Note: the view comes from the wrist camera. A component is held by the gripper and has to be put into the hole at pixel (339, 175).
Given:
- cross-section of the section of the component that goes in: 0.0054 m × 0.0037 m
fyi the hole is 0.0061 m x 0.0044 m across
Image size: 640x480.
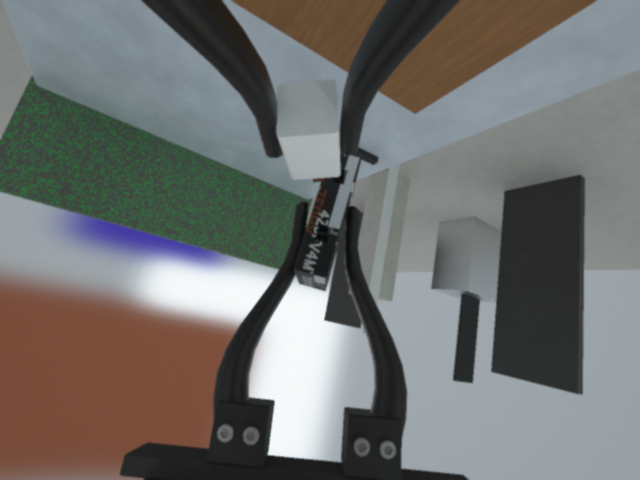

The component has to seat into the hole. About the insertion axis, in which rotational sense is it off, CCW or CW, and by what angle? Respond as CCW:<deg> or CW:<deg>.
CCW:18
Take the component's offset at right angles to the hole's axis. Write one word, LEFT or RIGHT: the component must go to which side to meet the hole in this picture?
RIGHT
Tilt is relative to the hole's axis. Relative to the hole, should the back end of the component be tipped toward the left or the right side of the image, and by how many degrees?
Toward the right side, 5 degrees
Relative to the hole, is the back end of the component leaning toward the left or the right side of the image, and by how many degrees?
Toward the left side, 5 degrees
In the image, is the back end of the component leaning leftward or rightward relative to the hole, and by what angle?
Leftward, 5°
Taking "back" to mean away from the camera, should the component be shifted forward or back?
back
